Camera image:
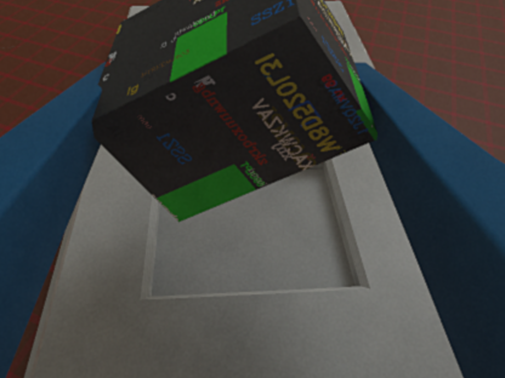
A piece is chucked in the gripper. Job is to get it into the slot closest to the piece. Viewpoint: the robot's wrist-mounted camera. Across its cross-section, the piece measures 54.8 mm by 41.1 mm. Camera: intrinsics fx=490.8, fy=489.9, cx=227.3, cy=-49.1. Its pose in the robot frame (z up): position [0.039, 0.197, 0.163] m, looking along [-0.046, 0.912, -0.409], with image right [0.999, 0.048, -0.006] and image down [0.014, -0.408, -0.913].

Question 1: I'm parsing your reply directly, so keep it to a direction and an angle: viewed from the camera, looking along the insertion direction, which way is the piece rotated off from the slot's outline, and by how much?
clockwise 3°

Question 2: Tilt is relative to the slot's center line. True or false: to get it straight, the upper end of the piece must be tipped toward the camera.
False

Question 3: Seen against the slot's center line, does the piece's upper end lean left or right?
Left

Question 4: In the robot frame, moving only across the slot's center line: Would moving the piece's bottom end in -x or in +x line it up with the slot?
-x

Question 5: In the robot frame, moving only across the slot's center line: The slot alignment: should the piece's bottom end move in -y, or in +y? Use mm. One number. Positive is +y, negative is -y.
5.9

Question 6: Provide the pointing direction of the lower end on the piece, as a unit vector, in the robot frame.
[0.52, 0.04, -0.85]

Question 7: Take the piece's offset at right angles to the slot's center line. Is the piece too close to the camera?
Yes.

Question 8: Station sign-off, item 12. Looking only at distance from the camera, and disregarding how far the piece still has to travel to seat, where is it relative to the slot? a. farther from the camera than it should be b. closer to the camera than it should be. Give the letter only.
b

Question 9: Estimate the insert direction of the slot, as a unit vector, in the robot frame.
[0.00, 0.00, -1.00]

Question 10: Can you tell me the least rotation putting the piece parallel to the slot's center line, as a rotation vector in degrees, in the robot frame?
[-2, 32, 0]

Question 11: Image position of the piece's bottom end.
[268, 119]

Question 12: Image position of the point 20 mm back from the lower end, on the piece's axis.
[230, 69]

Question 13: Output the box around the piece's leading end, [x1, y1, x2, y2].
[179, 32, 381, 222]

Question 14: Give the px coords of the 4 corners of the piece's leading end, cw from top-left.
[191, 105], [343, 32], [381, 138], [179, 222]

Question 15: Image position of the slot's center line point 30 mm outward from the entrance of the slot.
[250, 143]

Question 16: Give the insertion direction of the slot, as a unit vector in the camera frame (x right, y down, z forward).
[0.01, 0.91, 0.41]

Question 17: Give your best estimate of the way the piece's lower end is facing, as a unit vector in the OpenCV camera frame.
[0.53, 0.77, 0.36]

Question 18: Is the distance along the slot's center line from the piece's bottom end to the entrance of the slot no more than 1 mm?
No

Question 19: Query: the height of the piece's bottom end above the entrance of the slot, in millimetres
45.3

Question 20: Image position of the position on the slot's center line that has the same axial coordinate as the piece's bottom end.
[250, 103]

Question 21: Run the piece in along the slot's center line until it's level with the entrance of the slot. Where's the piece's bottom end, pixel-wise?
[264, 230]
